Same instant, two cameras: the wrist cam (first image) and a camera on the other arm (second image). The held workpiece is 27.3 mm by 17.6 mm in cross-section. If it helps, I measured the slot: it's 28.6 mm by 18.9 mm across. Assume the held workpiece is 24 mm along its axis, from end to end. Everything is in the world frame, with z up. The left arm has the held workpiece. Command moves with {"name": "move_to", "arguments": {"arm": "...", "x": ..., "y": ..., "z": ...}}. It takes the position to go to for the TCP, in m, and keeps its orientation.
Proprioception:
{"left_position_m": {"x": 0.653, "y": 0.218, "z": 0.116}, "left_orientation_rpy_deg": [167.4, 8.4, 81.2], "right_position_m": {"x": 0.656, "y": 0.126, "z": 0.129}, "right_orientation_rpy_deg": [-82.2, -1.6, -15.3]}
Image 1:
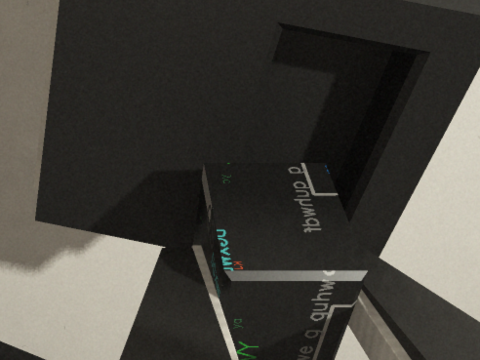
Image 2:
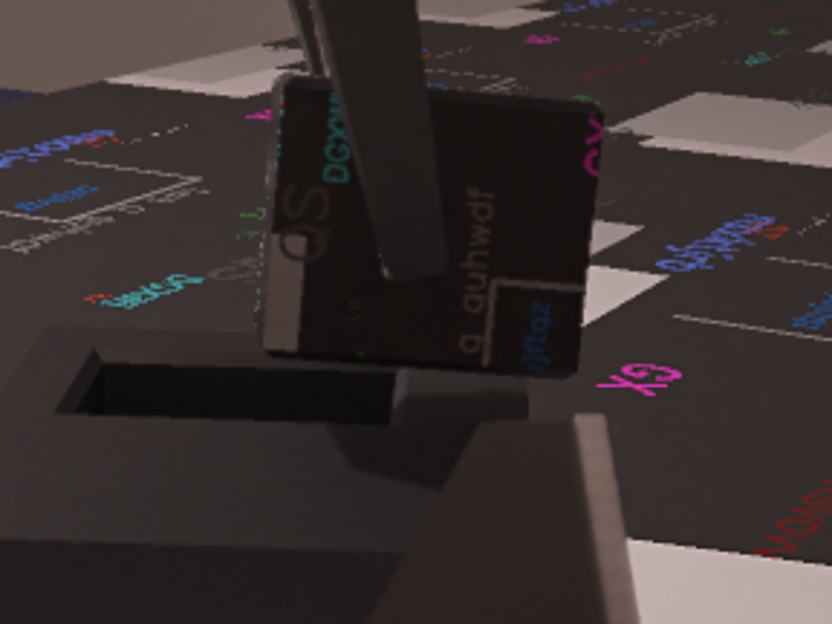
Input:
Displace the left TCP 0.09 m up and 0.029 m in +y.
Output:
{"name": "move_to", "arguments": {"arm": "left", "x": 0.653, "y": 0.247, "z": 0.206}}
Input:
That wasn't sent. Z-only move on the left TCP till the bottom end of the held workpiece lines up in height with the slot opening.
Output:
{"name": "move_to", "arguments": {"arm": "left", "x": 0.653, "y": 0.218, "z": 0.111}}
